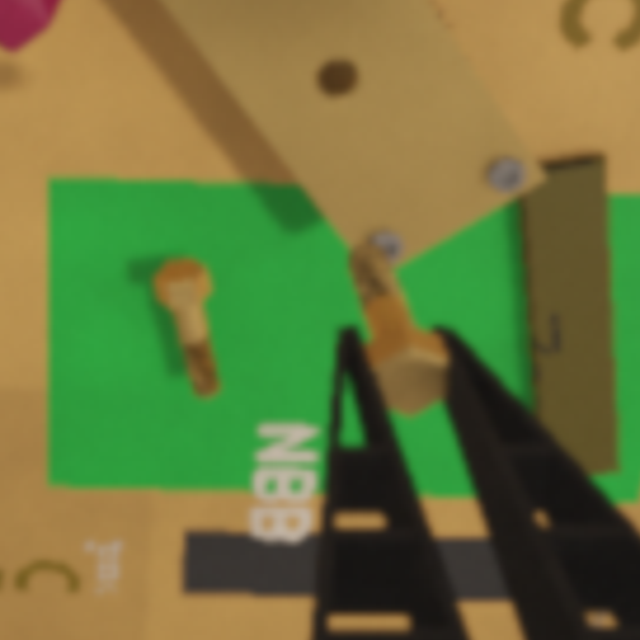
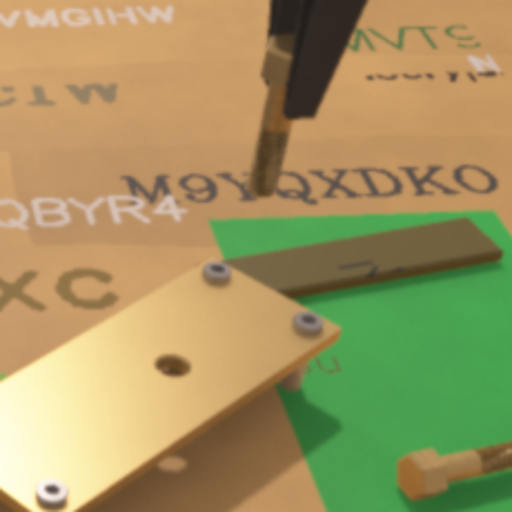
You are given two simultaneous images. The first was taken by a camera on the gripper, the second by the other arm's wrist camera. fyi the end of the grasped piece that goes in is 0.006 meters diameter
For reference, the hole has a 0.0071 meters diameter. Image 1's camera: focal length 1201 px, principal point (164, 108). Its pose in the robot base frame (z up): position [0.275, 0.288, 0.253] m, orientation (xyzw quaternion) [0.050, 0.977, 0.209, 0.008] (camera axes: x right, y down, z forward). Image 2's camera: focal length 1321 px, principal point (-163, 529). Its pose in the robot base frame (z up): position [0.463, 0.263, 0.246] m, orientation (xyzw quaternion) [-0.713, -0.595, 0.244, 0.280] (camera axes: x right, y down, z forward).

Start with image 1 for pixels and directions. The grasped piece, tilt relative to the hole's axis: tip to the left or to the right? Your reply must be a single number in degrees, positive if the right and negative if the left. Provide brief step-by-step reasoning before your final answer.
Tip at (366, 258)
20 mm back along its center line: (395, 339)
If it were straight, that would be at (391, 338)
The difference has a component of 4.1 px to the right
At about 7.76 px/mm, that's 4.1 / 7.76 = 0.5 mm
Its tail end leans asin(0.5 / 20) = 1° that way, so its tip points to the left
Answer: -1
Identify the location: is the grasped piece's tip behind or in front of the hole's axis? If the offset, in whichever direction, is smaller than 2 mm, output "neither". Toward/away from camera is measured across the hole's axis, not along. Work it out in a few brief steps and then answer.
Image 1: tip at (366, 258), hole at (337, 79)
Image 2: tip at (260, 191), hole at (172, 365)
Let g be the gap along the axis, d the offset away from image 1's camera, and s the offset to the right in image 1
s ≈ -4.3 mm
In image 1 it looks 25.8 mm out along the axis: 0.41 g + 0.91 d + 0.02 s = 25.8
In image 2 it looks 36.1 mm out along the axis: 0.79 g + 0.41 d + 0.47 s = 36.1
Solving: g = 43.7 mm, d = 8.8 mm
Answer: Behind
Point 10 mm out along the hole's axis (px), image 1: (345, 103)
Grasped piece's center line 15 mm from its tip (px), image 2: (277, 119)
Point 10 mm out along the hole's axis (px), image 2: (180, 329)
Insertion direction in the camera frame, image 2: [0.02, 0.69, 0.72]
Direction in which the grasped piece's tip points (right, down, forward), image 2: [0.01, 0.71, 0.70]
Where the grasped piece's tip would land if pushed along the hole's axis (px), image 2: (217, 366)
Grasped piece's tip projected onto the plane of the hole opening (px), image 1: (327, 129)
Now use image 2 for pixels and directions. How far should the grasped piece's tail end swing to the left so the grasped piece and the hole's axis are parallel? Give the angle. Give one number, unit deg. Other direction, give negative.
0
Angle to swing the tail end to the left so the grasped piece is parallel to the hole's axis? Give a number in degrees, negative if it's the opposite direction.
0
